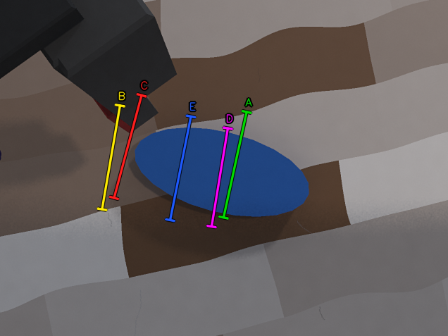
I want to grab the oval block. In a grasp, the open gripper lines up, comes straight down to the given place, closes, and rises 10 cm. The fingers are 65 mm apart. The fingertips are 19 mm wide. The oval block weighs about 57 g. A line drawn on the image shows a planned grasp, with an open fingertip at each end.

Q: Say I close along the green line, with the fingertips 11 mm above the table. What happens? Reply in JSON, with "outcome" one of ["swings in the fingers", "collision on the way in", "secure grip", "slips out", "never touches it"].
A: {"outcome": "secure grip"}
